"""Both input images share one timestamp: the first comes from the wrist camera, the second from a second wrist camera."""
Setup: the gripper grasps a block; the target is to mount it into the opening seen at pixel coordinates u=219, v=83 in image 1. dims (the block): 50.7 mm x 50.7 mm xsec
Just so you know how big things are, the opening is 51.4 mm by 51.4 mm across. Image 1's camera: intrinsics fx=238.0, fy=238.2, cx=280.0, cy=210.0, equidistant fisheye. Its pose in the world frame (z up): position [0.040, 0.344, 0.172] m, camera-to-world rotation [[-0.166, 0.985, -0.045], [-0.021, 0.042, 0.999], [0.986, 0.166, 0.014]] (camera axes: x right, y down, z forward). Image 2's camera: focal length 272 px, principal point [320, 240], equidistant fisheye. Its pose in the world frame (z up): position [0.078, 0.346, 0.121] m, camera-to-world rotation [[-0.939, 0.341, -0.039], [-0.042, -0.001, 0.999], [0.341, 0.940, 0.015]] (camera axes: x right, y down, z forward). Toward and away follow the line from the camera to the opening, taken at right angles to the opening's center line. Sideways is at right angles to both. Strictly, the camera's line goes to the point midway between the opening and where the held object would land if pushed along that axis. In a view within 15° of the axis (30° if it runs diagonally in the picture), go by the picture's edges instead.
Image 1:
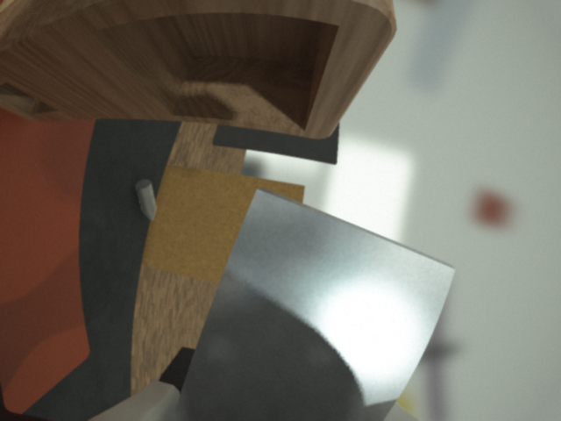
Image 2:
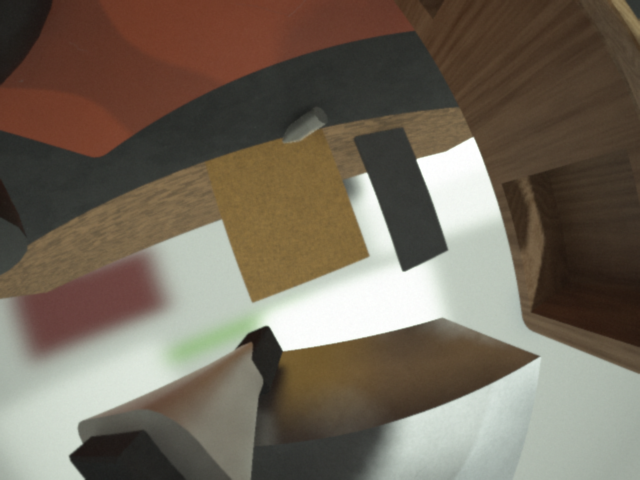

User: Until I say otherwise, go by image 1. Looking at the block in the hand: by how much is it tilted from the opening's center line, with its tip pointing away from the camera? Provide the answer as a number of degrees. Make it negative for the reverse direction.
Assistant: +4.6

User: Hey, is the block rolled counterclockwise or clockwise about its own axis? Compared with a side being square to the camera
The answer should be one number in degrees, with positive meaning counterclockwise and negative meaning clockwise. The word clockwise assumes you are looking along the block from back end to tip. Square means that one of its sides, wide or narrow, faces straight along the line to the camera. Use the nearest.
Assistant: -14.3

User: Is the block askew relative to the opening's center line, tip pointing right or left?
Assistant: right

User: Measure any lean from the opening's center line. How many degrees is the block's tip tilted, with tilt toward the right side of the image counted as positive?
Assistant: 12.1°

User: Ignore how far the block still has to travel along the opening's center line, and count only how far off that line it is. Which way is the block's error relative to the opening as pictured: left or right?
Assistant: Right

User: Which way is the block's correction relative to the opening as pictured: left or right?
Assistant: Left

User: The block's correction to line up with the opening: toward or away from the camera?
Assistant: Toward

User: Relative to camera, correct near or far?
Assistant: Near
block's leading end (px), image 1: [340, 234]
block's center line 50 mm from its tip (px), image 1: [281, 373]
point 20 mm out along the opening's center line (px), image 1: [200, 153]
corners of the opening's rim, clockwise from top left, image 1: [92, 31], [339, 25], [304, 131], [172, 115]
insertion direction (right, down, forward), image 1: [0.17, -0.99, 0.04]
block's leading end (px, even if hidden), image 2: [480, 397]
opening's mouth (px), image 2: [573, 254]
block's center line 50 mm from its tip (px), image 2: [341, 444]
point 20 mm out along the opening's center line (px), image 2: [535, 282]
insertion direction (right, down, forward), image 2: [0.94, -0.34, 0.04]
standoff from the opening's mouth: 34 mm
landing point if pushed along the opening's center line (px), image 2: [546, 351]
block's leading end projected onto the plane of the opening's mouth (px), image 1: [353, 131]
